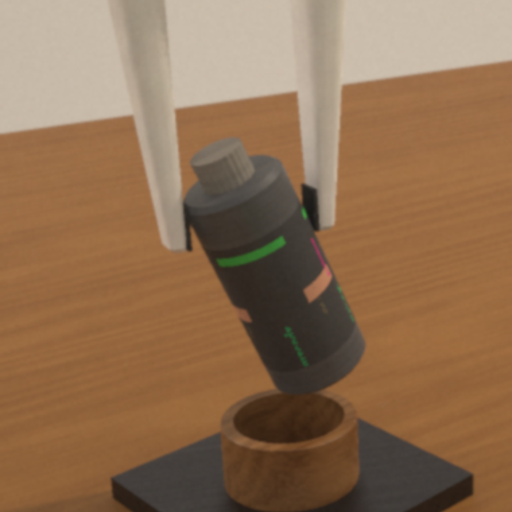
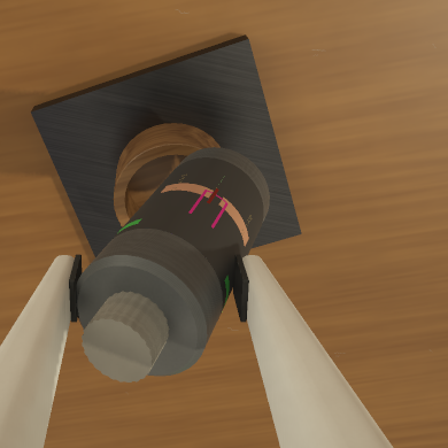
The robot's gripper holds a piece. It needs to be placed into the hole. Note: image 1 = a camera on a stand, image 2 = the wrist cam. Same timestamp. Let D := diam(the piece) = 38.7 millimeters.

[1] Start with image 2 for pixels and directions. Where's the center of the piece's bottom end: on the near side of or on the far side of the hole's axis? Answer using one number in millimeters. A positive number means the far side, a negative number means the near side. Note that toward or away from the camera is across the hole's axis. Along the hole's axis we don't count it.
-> -7.2

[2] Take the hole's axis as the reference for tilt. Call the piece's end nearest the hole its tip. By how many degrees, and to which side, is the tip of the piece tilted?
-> 22° to the right

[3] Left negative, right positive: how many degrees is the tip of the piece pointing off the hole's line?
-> 22°

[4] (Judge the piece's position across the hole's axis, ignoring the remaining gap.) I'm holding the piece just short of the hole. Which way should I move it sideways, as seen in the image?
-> Left.

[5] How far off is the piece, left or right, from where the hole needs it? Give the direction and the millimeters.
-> 18.9 mm right
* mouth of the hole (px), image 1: (289, 416)
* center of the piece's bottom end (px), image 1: (320, 364)
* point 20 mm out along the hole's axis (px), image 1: (286, 367)
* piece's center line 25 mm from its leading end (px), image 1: (295, 313)
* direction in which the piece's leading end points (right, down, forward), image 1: [0.34, 0.84, 0.43]
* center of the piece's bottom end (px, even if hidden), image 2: (221, 192)
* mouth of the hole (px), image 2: (174, 200)
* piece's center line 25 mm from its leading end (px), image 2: (201, 221)
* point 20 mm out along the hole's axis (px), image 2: (176, 224)
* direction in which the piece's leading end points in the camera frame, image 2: [0.38, -0.38, 0.84]
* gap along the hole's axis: 13.3 mm
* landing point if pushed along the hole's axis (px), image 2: (217, 177)
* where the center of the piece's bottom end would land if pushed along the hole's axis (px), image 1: (322, 395)

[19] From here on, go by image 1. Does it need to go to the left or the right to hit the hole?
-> left

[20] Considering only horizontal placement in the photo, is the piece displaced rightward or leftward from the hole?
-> It's displaced rightward.
